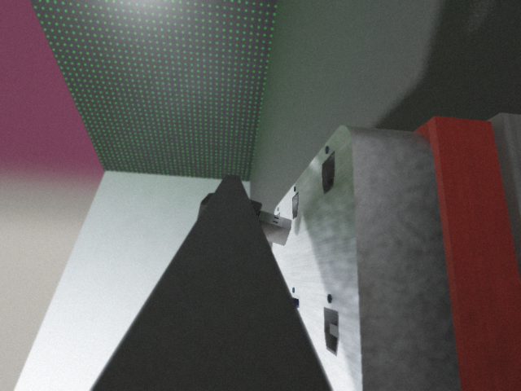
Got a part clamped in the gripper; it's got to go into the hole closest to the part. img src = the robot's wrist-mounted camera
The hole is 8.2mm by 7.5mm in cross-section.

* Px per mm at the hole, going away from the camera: 0.6
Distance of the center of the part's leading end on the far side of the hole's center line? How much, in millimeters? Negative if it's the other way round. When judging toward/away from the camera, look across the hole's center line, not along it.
-4
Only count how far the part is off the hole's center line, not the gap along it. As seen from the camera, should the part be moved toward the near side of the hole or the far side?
far
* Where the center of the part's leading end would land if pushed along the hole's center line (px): (295,234)
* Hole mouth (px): (295,206)
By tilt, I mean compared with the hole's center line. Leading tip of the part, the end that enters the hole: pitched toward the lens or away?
Toward the lens
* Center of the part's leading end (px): (288,233)
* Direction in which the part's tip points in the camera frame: [0.95, 0.29, -0.06]
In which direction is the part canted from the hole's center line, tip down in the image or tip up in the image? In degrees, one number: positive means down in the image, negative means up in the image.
+13.5
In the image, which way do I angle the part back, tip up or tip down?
Tip up
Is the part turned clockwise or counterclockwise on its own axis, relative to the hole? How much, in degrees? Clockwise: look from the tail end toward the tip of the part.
Clockwise, 36.5 degrees
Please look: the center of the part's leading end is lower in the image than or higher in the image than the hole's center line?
Lower
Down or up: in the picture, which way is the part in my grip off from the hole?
down
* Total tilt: 15.3 degrees
